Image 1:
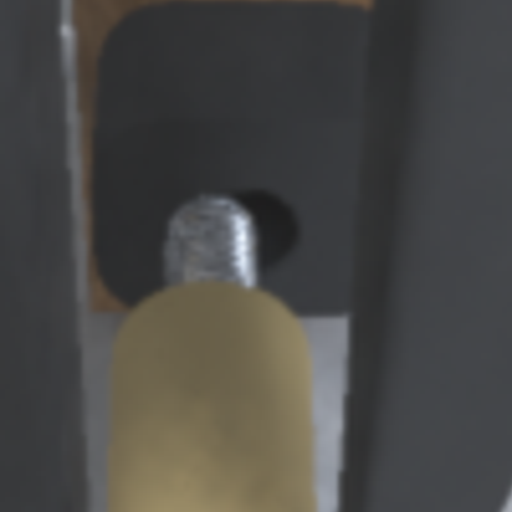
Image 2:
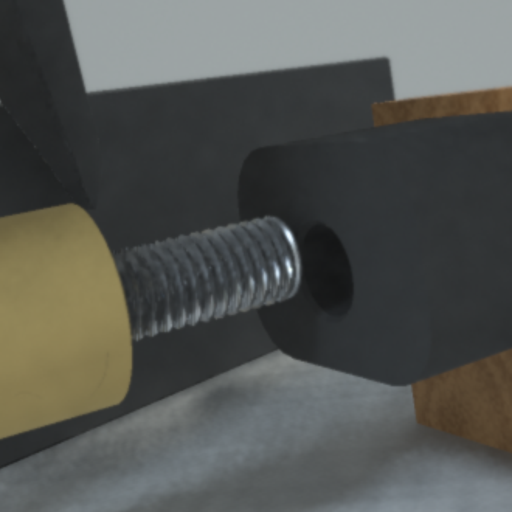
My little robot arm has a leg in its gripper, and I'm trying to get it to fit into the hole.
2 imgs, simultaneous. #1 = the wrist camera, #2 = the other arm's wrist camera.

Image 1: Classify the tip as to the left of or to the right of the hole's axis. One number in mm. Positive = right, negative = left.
-4

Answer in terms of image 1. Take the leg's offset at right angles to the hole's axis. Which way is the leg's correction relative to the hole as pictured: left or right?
Right

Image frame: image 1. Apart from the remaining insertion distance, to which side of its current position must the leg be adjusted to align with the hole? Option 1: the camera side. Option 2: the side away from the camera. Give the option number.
2
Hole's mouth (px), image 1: (250, 234)
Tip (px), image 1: (210, 232)
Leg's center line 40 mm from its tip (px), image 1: (211, 472)
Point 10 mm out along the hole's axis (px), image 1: (251, 288)
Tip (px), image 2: (281, 257)
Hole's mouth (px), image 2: (323, 271)
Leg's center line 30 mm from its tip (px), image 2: (22, 321)
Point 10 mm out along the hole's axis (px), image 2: (245, 292)
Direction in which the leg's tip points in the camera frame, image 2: [0.82, -0.18, 0.54]
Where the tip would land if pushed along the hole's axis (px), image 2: (299, 252)
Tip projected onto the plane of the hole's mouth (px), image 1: (210, 219)
